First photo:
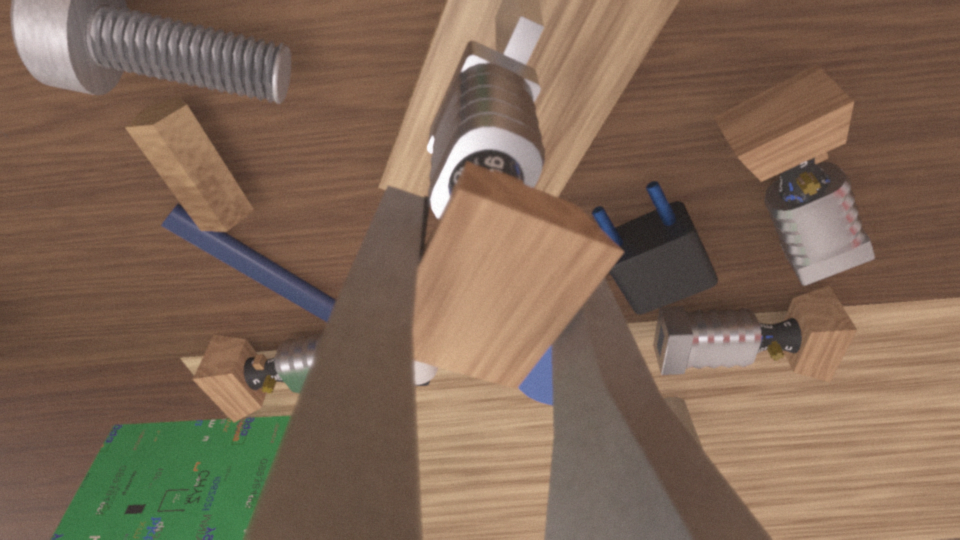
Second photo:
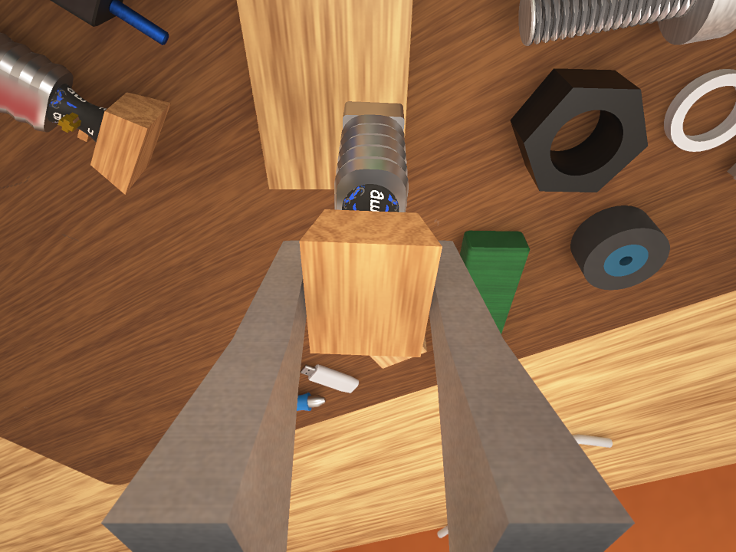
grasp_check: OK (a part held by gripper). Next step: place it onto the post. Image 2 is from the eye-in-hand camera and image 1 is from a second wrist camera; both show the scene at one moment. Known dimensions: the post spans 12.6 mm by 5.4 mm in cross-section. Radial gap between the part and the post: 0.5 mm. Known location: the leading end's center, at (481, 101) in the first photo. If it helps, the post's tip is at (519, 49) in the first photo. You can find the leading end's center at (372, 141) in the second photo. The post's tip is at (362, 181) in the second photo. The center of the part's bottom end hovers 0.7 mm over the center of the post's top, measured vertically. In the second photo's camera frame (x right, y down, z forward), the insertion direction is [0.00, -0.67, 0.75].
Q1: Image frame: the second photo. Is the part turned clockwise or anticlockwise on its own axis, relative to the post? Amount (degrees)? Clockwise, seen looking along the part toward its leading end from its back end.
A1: Clockwise, 2 degrees
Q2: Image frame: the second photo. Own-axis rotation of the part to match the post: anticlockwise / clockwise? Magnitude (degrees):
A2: Anticlockwise, 2 degrees
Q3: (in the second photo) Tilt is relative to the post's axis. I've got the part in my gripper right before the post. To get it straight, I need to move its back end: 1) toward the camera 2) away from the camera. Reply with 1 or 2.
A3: 1
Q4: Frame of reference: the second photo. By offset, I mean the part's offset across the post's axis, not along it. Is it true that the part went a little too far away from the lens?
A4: No
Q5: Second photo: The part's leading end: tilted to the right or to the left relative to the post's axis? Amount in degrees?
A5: Right, 1 degree
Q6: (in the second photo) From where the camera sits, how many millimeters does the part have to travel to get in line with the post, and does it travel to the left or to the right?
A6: 3 mm, to the left
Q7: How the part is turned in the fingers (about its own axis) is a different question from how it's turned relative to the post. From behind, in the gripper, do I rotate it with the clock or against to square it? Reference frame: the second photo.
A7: against
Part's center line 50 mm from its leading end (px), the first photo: (488, 234)
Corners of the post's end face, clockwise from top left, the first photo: (521, 16), (544, 27), (518, 80), (496, 70)
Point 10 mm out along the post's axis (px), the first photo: (521, 68)
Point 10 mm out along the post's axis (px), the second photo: (362, 198)
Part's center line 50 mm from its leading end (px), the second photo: (369, 251)
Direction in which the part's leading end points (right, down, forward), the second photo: [0.02, -0.69, 0.72]
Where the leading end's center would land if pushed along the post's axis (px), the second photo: (372, 140)
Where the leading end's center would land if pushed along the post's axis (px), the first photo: (481, 100)
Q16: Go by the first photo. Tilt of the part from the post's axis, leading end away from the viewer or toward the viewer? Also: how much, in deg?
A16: Away, 1 degree
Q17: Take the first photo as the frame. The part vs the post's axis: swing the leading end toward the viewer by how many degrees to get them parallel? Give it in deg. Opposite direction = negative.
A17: 1
